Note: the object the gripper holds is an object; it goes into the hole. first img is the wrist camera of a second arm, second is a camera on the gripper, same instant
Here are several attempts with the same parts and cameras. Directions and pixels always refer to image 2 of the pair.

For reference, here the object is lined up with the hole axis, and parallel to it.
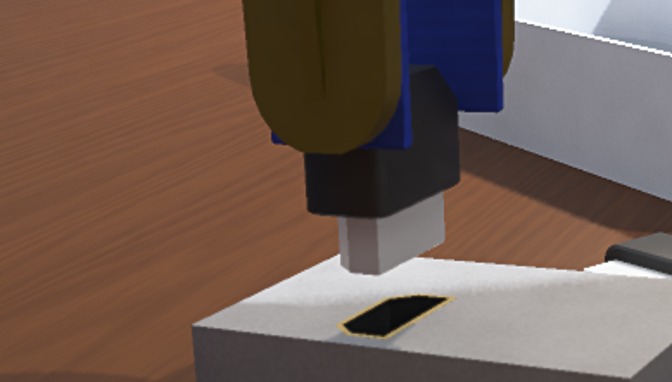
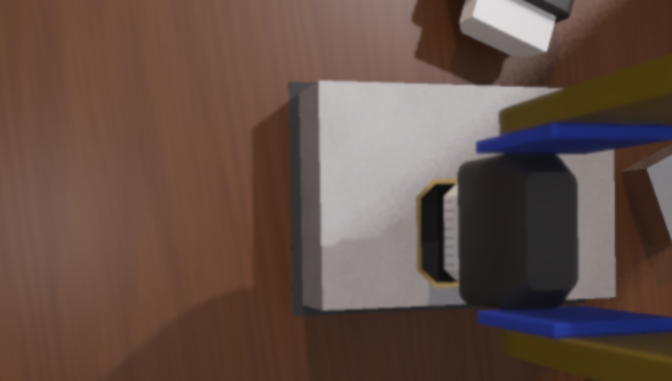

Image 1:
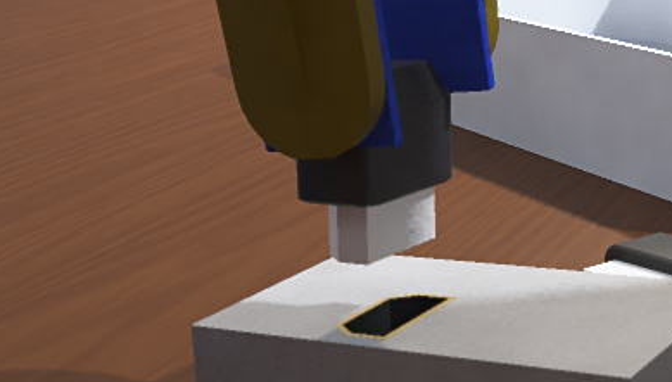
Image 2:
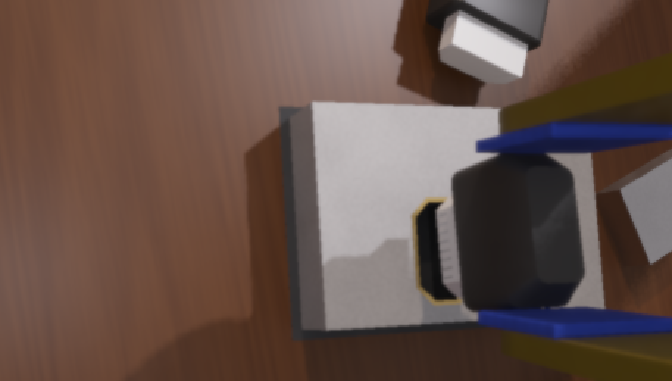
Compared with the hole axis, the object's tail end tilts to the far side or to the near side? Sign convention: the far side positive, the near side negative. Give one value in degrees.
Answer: 0
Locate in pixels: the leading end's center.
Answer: [457, 247]
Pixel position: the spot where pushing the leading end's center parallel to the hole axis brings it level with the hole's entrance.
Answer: [429, 251]

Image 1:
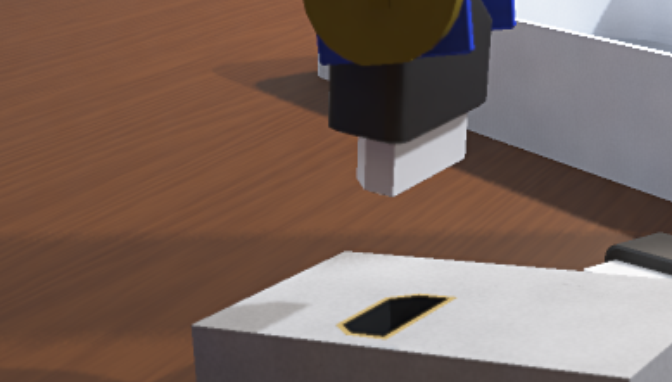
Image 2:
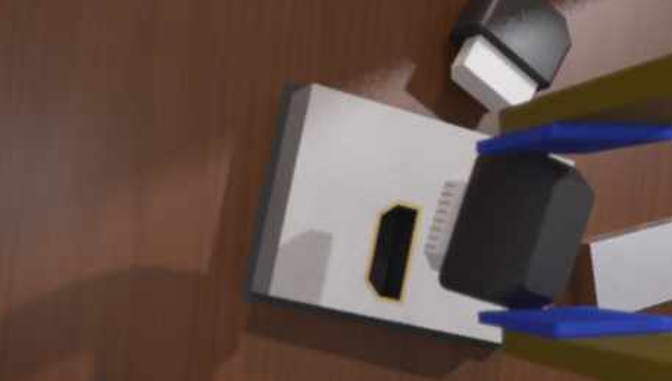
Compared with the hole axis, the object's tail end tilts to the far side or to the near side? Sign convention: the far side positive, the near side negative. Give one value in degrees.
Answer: 7
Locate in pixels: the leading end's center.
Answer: [449, 220]
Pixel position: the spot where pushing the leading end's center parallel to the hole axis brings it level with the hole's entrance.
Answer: [397, 222]
